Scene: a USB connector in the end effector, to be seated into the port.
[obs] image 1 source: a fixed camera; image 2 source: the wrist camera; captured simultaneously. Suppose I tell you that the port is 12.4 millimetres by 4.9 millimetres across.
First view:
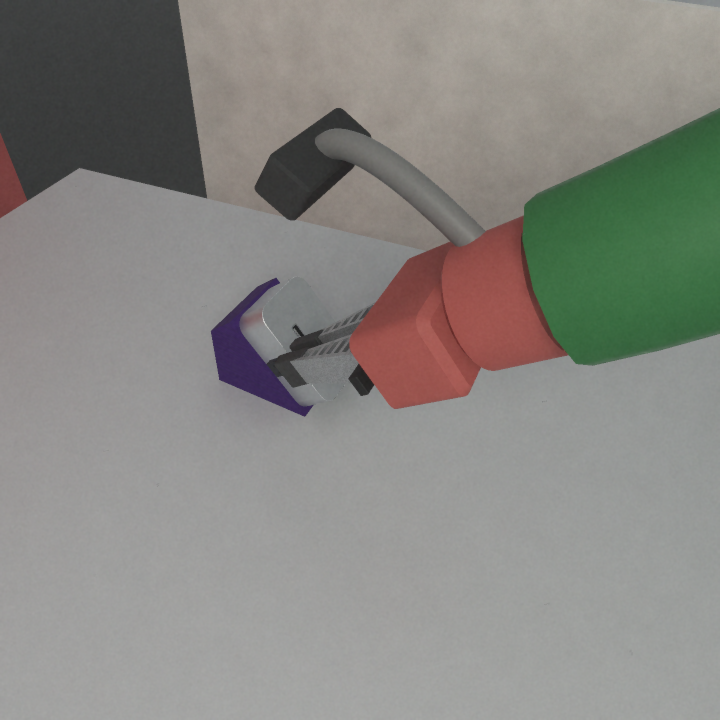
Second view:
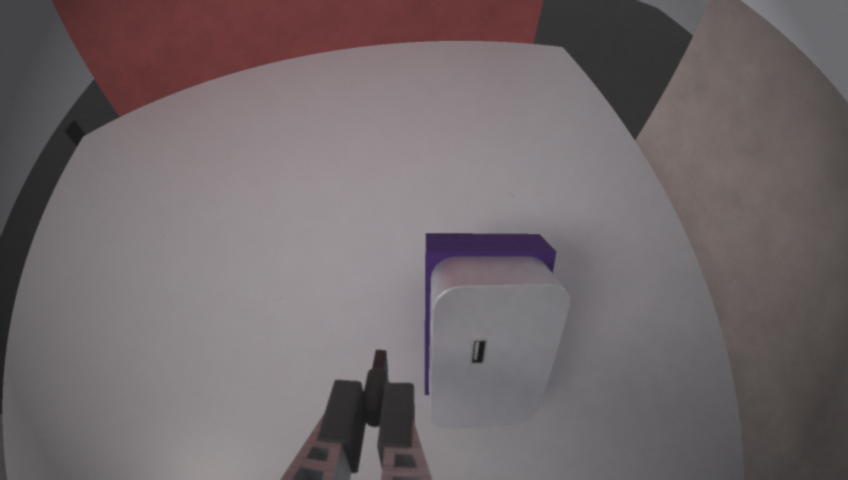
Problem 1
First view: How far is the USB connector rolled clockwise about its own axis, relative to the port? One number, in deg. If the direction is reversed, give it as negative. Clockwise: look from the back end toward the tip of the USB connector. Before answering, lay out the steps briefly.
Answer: Across its tip, its midline runs from [267, 362] to [278, 375]
Matched to the port, that would run from [267, 362] to [278, 375]
So it's rolled about 0°
=> 0
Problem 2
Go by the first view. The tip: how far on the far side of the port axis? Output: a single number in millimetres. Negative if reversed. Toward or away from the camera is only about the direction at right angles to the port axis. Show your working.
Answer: The first view: tip at [273, 368], port at [299, 332]
The second view: tip at [382, 360], port at [478, 352]
Let g be the gap along the axis, d the offset away from the first view's camera, and s the offset downward in the first view
s ≈ 17.9 mm
In the first view it looks -24.5 mm out along the axis: 0.68 g + 0.73 d - 0.02 s = -24.5
In the second view it looks -39.1 mm across the axis (right is positive): 0.78 d - 0.63 s = -39.1
Solving: g = 2.8 mm, d = -35.7 mm
=> -35.7
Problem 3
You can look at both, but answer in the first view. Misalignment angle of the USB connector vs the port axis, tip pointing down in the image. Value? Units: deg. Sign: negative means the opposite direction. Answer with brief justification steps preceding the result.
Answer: Tip at [273, 368]
10 mm back along its center line: [282, 365]
If it were straight, that would be at [282, 365]
The difference has a component of 0.0 px up in the image
At about 1.52 px/mm, that's 0.0 / 1.52 = 0.0 mm
Its back end leans asin(0.0 / 10) = 0° that way
=> 0
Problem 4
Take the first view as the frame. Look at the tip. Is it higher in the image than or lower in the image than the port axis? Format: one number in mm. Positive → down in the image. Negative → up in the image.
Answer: +17.9
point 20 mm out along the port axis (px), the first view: [317, 326]
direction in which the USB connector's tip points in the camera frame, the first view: [-0.72, 0.20, 0.67]
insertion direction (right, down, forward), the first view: [-0.72, 0.20, 0.67]
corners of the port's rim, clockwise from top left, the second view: [474, 340], [486, 340], [482, 362], [471, 363]
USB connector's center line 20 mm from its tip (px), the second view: [376, 395]
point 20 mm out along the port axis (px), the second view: [486, 386]
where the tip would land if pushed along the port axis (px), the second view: [382, 355]
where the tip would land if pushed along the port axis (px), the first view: [270, 369]
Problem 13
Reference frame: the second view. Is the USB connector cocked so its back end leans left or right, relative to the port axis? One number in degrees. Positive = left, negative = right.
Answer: 0
